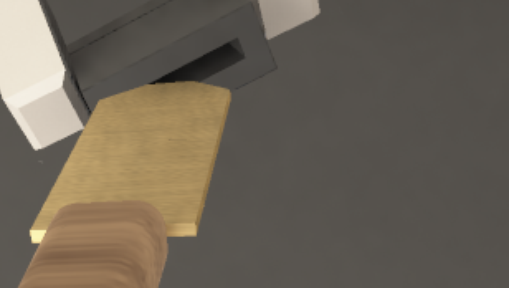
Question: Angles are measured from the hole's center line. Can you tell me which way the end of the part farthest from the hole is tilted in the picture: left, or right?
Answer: Left
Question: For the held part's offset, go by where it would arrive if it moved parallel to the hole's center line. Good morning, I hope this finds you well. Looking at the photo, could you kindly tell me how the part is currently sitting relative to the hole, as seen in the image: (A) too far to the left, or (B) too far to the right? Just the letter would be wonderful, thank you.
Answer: A
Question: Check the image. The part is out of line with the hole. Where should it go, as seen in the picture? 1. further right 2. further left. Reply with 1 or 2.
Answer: 1
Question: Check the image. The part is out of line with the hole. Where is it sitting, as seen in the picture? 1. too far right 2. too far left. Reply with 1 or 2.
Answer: 2
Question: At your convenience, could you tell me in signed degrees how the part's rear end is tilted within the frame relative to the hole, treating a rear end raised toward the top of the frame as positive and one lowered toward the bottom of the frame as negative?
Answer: -7.9°
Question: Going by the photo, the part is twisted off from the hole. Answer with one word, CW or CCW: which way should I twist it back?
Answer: CCW
